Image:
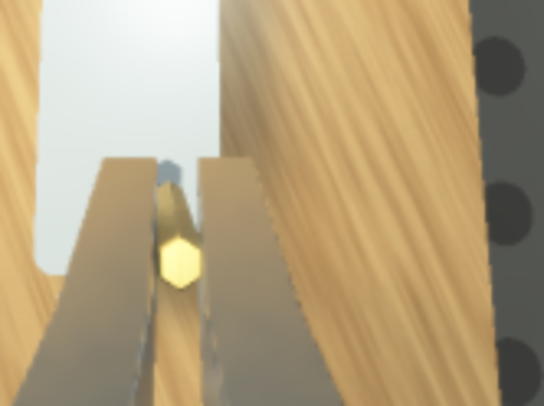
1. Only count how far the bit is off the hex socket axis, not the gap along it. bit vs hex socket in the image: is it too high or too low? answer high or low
low
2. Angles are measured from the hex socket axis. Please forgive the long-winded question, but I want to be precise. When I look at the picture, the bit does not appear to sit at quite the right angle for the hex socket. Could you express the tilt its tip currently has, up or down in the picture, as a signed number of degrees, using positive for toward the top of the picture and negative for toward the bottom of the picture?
-5°
